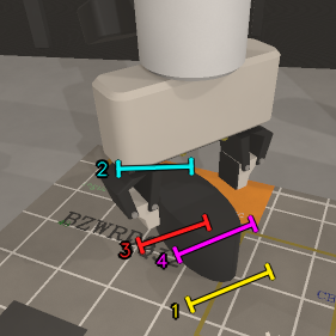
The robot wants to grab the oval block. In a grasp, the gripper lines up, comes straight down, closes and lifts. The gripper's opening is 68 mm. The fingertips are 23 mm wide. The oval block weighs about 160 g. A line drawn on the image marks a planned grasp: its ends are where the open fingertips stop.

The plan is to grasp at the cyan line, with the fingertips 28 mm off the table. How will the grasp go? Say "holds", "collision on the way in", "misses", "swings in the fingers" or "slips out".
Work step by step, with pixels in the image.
Open fingertips: (118, 168) and (191, 166)
Way in: clear.
Between the pads: nothing. They close 5 mm to the side of it.
Answer: misses
